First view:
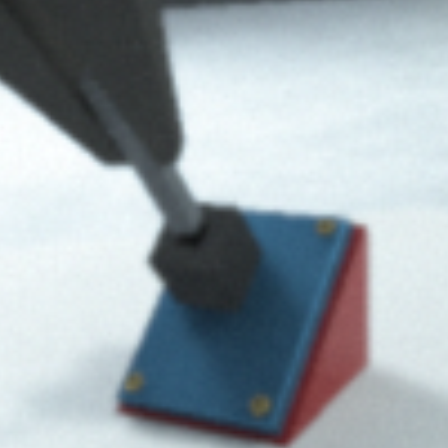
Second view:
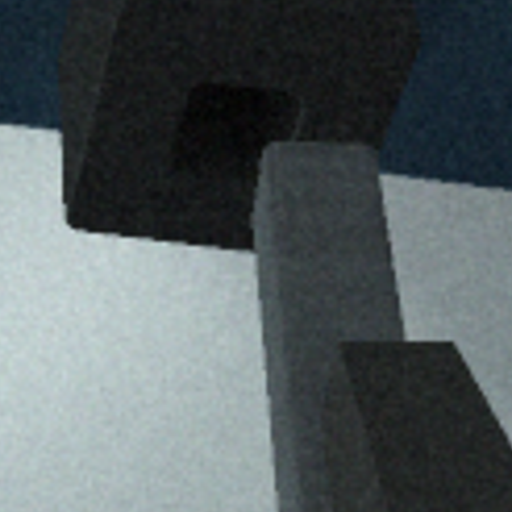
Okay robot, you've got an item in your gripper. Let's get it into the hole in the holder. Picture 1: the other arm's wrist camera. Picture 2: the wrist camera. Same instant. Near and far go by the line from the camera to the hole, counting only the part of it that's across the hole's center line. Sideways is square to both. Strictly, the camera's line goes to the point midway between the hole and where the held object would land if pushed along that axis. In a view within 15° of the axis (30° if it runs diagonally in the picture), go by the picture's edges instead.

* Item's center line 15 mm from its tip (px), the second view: (329, 323)
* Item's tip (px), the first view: (186, 221)
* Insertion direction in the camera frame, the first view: [0.35, 0.44, 0.83]
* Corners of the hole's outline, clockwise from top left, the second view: (193, 82), (306, 97), (275, 187), (167, 173)
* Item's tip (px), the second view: (312, 185)
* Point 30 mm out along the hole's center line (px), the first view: (148, 167)
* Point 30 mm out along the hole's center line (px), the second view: (272, 407)

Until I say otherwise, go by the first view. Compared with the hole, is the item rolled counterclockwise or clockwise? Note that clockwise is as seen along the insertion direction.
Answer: Counterclockwise
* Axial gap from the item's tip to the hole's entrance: 11.4 mm
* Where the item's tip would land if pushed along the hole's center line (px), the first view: (202, 245)
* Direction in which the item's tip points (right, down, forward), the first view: [0.33, 0.47, 0.82]
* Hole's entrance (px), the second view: (235, 135)
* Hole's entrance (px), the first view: (191, 234)
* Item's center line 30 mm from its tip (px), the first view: (143, 147)

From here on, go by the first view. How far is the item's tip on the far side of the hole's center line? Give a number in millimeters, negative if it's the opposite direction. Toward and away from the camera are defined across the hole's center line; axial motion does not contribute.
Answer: -5.9
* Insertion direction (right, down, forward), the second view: [0.02, -0.73, 0.68]
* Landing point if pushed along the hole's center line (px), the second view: (296, 90)
